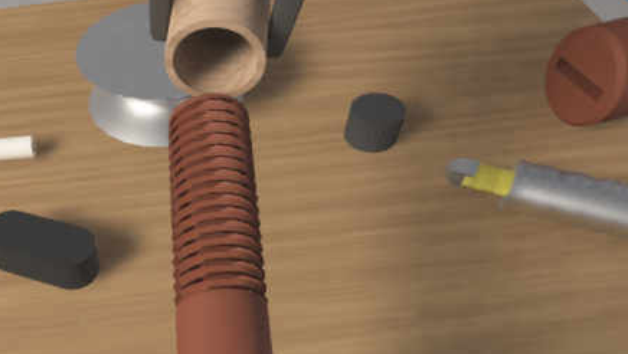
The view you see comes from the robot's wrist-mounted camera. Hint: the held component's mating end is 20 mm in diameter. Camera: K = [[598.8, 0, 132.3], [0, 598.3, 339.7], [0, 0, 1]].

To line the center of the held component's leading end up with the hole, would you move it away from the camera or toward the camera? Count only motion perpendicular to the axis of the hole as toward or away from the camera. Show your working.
Tip at (208, 121), hole at (214, 62)
Gap along the axis ≈ 13.9 mm
Pushed straight in, it lands at (213, 77)
Its miss has a component of 14.4 px away from the camera
Scale that way ≈ 3.18 px/mm
Offset = 14.4 / 3.18 = 4.5 mm
=> Toward
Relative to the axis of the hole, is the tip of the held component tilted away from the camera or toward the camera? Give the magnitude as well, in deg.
0°
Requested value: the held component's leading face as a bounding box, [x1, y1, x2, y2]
[171, 93, 245, 146]
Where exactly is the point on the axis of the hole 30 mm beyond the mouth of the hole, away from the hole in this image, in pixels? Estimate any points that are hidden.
(201, 163)
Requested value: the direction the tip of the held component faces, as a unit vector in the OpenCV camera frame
[-0.01, -0.93, 0.37]
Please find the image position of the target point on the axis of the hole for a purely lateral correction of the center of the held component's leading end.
(208, 107)
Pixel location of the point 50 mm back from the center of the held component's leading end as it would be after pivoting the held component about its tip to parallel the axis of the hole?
(184, 306)
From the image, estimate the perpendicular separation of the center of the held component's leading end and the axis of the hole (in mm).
4.5 mm
